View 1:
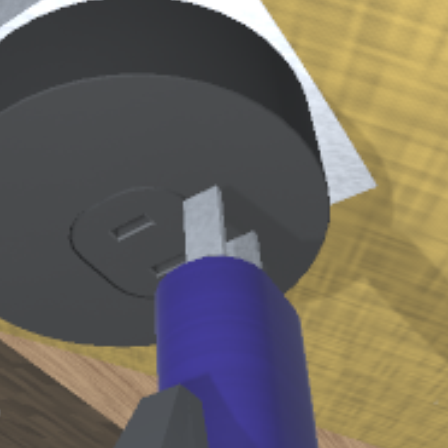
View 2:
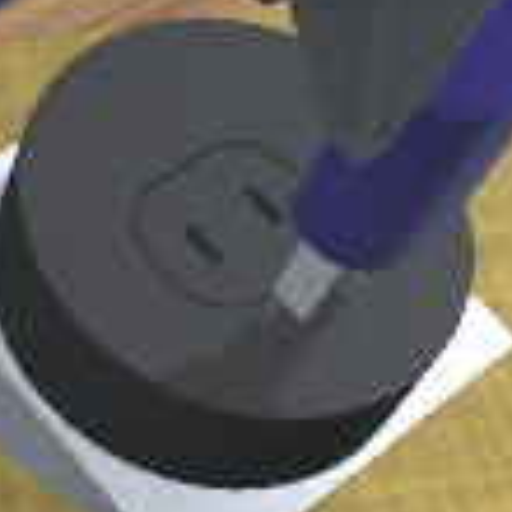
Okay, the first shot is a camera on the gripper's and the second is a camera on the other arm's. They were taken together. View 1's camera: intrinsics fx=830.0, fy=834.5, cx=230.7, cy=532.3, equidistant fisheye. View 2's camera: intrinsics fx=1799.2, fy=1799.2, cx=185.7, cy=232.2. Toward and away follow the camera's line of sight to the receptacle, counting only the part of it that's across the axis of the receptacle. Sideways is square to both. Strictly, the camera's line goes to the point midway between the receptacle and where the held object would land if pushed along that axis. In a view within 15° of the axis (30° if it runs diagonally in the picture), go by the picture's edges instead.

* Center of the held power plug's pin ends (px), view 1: [221, 217]
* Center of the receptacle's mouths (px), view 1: [151, 246]
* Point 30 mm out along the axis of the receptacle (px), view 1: [158, 387]
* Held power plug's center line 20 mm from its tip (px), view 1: [229, 307]
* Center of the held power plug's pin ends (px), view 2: [319, 283]
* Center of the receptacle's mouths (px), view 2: [233, 223]
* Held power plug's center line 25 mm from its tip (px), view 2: [386, 183]
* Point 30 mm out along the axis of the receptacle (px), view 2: [299, 101]
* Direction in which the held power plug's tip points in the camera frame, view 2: [-0.29, 0.55, 0.78]
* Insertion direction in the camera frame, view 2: [-0.27, 0.53, 0.80]
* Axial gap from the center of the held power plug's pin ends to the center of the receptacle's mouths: 2.7 mm
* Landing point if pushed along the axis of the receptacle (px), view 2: [313, 293]
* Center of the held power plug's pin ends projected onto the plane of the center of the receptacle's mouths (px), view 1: [219, 206]
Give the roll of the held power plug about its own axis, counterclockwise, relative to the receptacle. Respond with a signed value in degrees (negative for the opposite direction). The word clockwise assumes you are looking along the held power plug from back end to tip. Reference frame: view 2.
0
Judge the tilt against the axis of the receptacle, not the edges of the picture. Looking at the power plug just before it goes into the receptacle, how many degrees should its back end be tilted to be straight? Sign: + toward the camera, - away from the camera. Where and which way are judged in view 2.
+2°
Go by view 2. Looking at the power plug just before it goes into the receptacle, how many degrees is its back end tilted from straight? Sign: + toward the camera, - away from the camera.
-2°
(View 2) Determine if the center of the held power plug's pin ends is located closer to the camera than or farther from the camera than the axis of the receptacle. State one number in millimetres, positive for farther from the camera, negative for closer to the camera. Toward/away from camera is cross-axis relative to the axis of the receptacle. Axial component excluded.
-3.6
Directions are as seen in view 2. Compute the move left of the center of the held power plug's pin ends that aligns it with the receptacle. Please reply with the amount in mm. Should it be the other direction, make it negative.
15.1
